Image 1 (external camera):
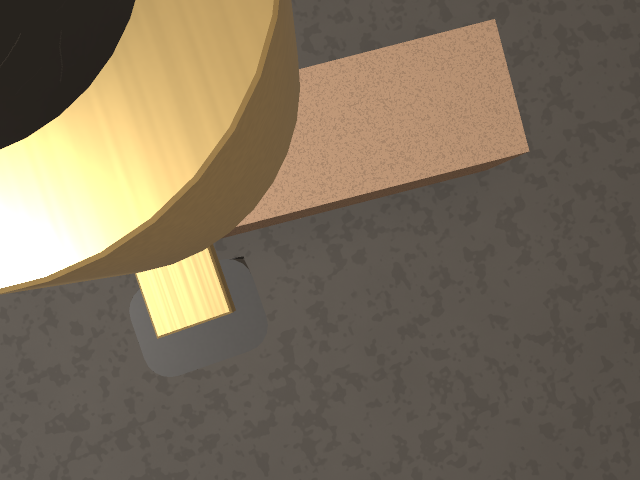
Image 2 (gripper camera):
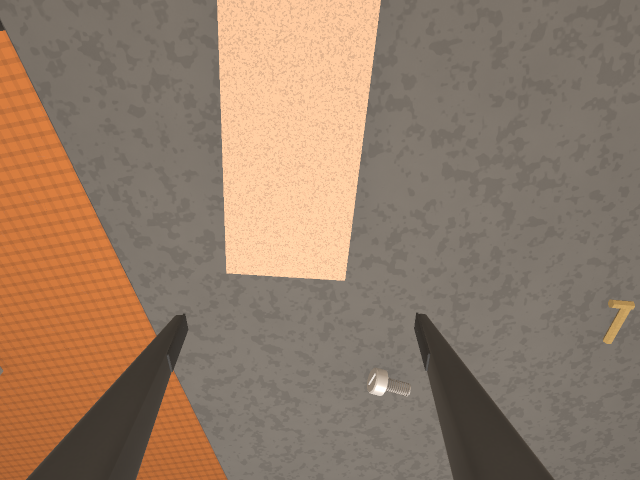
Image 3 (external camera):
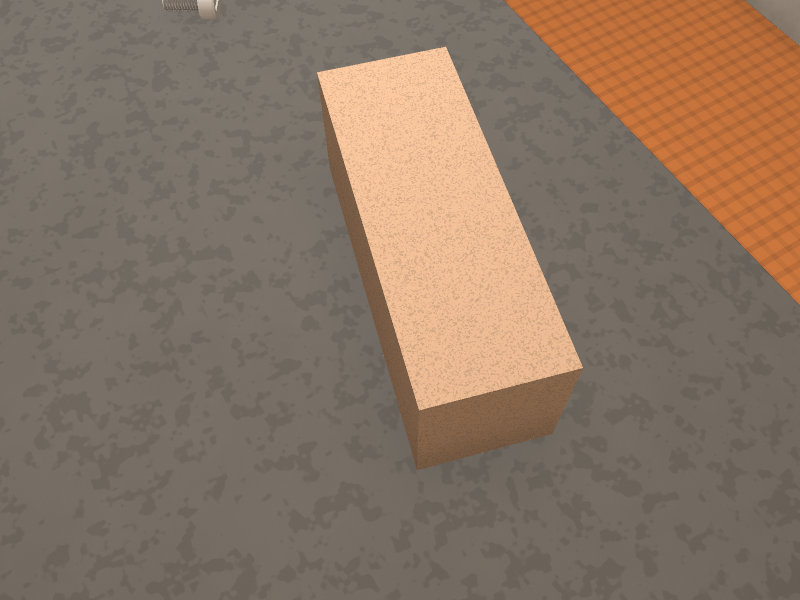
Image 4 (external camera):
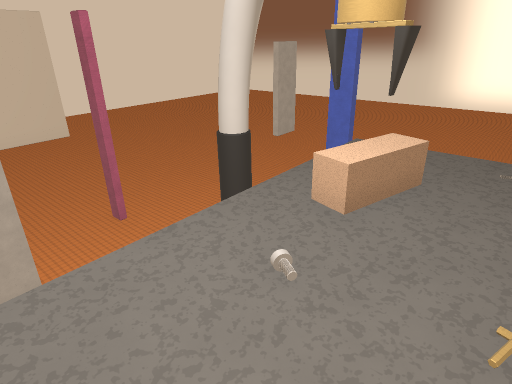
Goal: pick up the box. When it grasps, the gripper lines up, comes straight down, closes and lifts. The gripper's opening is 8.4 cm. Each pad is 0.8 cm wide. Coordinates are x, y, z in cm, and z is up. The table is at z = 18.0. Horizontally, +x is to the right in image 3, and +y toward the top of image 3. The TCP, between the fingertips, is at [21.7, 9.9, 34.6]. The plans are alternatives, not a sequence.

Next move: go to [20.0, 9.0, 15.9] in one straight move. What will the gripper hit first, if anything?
The box

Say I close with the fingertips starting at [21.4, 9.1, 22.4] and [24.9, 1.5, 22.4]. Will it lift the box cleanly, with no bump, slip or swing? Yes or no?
No

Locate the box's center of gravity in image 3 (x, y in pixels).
[432, 249]

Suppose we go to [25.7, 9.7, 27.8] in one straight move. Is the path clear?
Yes.

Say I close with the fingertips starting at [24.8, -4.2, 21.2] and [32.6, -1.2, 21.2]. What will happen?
A finger hits the box on the way in.

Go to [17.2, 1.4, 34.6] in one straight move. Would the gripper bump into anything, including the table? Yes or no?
No

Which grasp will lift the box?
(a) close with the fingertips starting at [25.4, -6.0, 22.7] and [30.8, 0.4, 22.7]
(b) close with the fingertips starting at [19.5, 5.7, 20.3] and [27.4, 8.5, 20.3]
(b)

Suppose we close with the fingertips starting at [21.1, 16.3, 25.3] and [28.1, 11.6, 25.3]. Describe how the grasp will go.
It slips out as the fingers close.

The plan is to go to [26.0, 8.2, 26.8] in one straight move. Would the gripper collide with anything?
No.

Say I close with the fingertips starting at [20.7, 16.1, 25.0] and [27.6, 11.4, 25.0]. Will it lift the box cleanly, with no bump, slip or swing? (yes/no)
no

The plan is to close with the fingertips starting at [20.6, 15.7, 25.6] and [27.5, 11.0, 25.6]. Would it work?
No

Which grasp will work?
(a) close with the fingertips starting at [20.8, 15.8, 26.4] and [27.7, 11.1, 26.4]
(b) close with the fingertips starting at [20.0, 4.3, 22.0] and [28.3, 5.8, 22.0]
(b)
